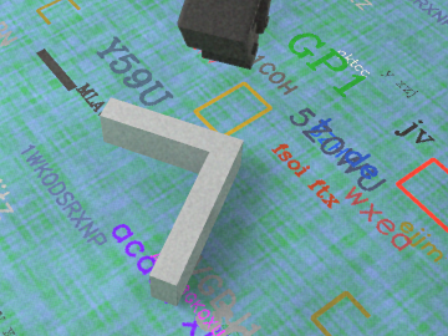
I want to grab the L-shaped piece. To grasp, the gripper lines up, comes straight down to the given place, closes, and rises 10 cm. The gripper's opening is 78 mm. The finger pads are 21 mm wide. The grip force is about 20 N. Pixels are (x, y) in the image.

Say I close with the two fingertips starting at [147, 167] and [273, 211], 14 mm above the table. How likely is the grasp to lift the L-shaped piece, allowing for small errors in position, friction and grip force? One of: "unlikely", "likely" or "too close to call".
likely
